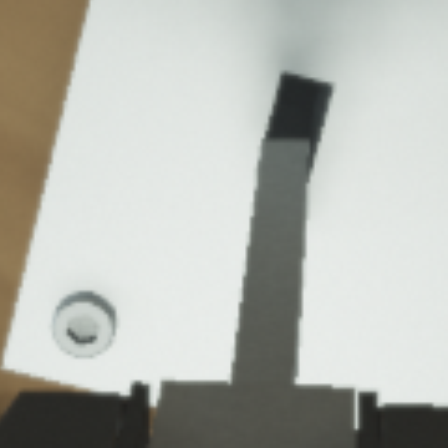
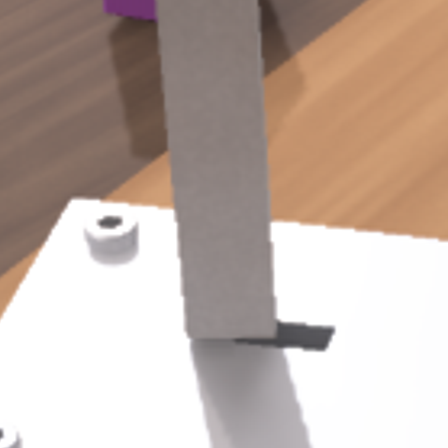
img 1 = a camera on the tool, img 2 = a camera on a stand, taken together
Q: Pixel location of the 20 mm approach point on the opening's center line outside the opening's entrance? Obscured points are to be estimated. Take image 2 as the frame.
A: (273, 134)

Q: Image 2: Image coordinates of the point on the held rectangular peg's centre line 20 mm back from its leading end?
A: (216, 128)

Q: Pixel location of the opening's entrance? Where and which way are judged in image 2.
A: (285, 334)

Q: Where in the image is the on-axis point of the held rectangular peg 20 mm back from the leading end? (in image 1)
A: (274, 289)

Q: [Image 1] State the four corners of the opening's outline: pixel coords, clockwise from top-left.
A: (281, 70), (335, 84), (308, 185), (255, 172)

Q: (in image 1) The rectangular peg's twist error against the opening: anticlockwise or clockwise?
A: The twist error is anticlockwise.

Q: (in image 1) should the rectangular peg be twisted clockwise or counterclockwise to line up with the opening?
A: clockwise

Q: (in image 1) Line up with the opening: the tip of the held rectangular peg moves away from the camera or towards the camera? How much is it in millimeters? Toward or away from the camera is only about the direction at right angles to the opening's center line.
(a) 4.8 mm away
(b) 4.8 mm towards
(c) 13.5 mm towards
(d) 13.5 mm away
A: b

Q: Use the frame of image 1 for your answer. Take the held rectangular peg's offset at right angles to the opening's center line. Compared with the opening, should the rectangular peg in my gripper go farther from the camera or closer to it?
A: It should go closer to the camera.

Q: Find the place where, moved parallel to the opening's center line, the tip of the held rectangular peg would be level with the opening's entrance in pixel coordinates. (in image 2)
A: (231, 330)

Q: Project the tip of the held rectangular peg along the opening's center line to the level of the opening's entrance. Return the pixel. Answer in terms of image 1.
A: (284, 186)

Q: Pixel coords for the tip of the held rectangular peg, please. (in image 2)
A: (231, 328)

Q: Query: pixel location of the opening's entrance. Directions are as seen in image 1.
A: (295, 128)

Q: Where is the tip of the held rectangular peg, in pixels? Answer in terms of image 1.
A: (284, 187)

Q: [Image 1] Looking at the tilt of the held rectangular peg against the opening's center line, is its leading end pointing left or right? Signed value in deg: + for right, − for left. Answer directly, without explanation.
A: 0

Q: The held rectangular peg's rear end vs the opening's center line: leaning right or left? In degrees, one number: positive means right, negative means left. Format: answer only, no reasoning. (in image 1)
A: 0

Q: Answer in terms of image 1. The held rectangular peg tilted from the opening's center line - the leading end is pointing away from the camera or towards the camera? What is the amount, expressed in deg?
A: 0 deg

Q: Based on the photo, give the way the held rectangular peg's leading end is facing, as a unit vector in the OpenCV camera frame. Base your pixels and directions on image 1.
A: [0.03, -0.22, 0.97]

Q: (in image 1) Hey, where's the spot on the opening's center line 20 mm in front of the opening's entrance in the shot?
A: (286, 223)

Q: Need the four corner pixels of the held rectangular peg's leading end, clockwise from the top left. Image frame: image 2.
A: (187, 317), (277, 316), (276, 340), (185, 341)

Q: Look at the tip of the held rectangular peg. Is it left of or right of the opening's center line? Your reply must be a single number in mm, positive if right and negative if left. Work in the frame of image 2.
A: -4.7
